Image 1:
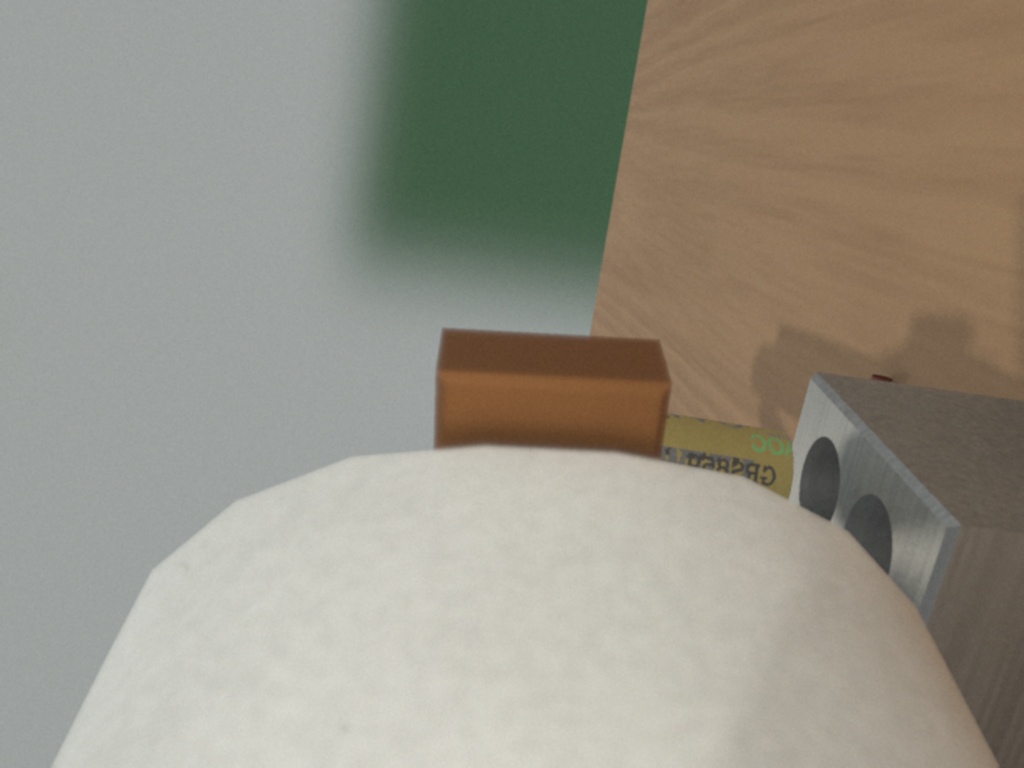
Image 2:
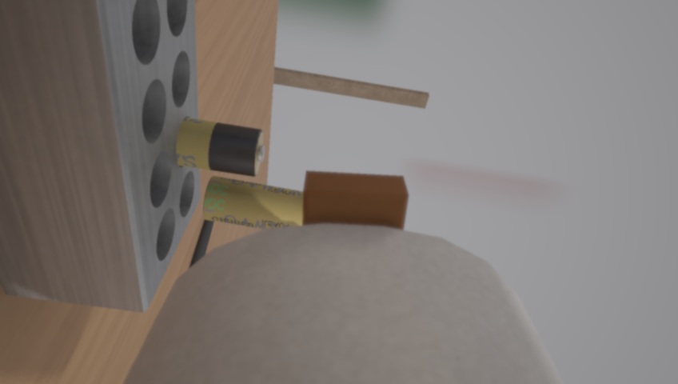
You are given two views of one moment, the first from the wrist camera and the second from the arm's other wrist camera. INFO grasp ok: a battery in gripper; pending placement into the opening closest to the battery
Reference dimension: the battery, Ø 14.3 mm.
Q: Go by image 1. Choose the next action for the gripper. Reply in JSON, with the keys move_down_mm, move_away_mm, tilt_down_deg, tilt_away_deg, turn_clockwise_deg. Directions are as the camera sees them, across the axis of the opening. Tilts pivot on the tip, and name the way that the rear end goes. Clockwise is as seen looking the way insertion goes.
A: {"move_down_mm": 0.2, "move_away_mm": -0.1, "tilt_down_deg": 1, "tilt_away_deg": 1, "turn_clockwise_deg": 0}
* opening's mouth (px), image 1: (818, 485)
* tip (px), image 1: (776, 478)
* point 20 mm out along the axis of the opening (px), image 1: (690, 469)
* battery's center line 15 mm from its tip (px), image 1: (680, 463)
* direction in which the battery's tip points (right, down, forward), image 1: [0.98, 0.16, 0.10]
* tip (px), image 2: (208, 197)
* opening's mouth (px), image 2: (187, 194)
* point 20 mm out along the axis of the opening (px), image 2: (250, 203)
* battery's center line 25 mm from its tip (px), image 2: (285, 210)
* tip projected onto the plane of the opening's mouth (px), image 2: (187, 194)
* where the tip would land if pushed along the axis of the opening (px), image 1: (818, 484)
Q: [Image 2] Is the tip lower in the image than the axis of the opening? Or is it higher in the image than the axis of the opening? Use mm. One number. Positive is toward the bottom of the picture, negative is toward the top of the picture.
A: 0.0
